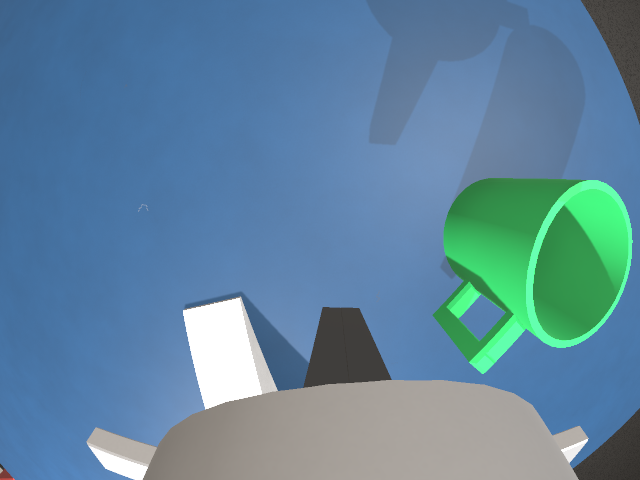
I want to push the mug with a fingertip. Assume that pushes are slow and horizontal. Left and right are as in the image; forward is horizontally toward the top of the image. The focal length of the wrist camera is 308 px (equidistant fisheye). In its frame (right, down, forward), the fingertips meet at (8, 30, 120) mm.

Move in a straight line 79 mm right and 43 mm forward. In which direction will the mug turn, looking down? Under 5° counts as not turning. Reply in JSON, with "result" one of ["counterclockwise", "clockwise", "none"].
{"result": "clockwise"}
